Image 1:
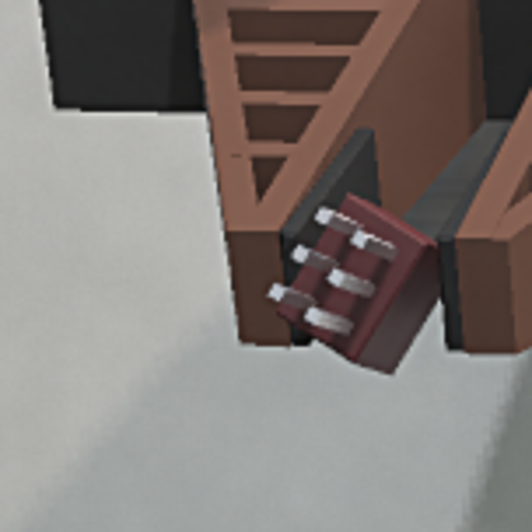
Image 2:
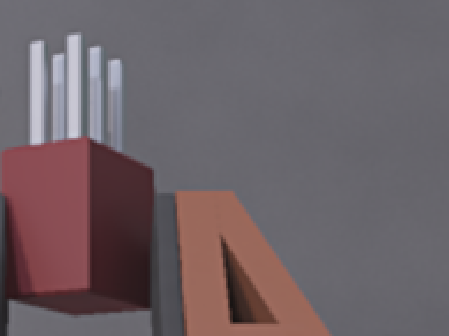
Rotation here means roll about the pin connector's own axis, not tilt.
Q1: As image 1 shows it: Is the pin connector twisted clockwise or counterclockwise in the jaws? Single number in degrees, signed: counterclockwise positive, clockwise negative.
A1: -30
